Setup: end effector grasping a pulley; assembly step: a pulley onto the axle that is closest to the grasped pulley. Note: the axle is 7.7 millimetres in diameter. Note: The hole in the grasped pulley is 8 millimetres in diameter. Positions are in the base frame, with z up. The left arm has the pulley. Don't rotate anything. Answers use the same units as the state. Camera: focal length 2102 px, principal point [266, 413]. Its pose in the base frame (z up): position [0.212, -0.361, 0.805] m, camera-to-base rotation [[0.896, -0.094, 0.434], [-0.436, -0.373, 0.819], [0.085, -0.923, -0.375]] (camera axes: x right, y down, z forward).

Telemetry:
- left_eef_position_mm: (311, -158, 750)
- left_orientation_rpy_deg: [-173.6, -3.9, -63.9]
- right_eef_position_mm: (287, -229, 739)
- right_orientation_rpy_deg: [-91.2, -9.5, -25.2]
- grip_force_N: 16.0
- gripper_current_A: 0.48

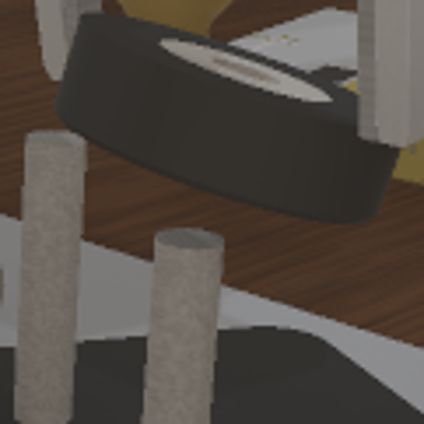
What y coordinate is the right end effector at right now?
-229
